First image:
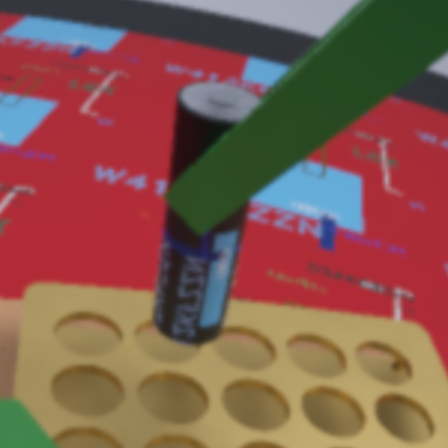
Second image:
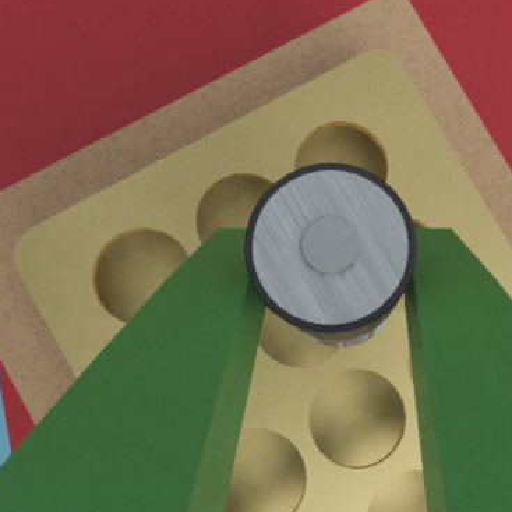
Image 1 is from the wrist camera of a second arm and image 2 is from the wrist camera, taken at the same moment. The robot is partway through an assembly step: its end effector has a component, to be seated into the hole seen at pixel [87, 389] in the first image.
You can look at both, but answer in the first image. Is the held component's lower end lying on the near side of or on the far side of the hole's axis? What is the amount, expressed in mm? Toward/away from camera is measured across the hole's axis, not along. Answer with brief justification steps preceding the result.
Lower end at [188, 320], hole at [87, 389]
Gap along the axis ≈ 23.0 mm
Pushed straight in, it lands at [173, 378]
Its miss has a component of 28.6 px to the far side
Scale that way ≈ 2.27 px/mm
Offset = 28.6 / 2.27 = 12.6 mm
Answer: Far side, 12.6 mm
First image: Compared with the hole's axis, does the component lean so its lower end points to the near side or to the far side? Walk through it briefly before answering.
Lower end at [188, 320]
50 mm back along its center line: [212, 172]
If it were straight, that would be at [221, 165]
The difference has a component of 8.0 px to the near side
At about 1.76 px/mm, that's 8.0 / 1.76 = 4.5 mm
Its back end leans asin(4.5 / 50) = 5° that way, so its lower end points to the far side
Answer: Far side
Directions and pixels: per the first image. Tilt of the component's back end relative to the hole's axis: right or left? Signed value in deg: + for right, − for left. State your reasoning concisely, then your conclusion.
Lower end at [188, 320]
50 mm back along its center line: [212, 172]
If it were straight, that would be at [221, 165]
The difference has a component of 8.9 px left
At about 4.08 px/mm, that's 8.9 / 4.08 = 2.2 mm
Its back end leans asin(2.2 / 50) = 3° that way, so its lower end points right
Answer: -3
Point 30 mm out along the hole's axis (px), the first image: [98, 310]
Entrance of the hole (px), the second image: [244, 220]
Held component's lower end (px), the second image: [341, 295]
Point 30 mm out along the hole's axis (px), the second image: [239, 195]
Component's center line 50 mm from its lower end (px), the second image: [334, 266]
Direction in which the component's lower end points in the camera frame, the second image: [0.00, 0.15, 0.99]
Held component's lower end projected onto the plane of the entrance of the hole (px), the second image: [332, 302]
